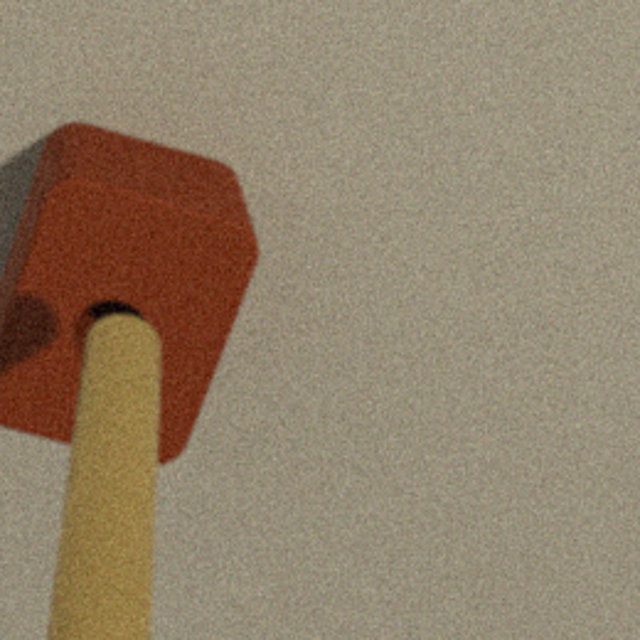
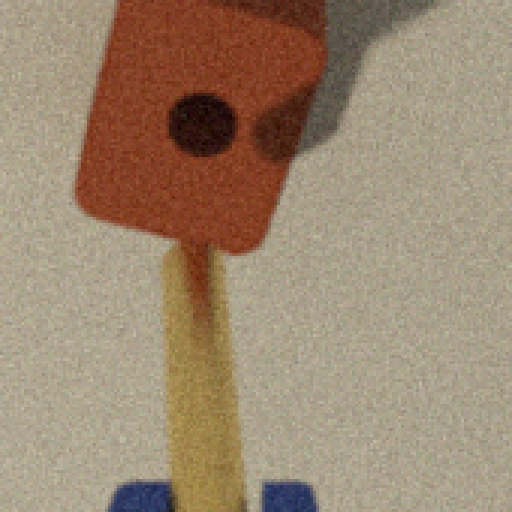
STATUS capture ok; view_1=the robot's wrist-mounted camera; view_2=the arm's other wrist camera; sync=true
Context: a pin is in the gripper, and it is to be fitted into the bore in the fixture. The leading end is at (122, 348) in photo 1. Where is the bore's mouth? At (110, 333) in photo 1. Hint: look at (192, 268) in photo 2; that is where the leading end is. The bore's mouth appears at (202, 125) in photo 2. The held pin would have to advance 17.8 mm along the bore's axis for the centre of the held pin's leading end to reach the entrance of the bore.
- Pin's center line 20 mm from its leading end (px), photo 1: (111, 480)
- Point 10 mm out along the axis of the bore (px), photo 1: (113, 382)
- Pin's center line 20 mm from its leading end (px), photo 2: (199, 363)
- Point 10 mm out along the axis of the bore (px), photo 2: (198, 167)
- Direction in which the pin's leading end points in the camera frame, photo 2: [-0.09, -0.64, 0.76]
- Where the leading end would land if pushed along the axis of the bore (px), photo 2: (199, 189)
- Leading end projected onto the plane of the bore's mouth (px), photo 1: (116, 264)
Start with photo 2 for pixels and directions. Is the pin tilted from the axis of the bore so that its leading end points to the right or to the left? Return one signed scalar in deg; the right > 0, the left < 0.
-5
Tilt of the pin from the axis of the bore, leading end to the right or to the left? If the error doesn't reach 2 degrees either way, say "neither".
Left
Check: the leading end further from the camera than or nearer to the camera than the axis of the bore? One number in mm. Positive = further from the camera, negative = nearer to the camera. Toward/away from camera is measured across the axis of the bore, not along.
9
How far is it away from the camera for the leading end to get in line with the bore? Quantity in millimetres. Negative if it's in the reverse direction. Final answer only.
-9
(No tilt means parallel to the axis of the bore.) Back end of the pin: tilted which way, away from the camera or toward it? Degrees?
Toward the camera, 3°
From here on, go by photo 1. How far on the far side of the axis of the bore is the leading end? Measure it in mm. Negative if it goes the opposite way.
-9
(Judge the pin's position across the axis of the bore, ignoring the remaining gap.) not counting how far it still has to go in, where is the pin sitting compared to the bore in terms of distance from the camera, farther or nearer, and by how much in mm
nearer, 9 mm
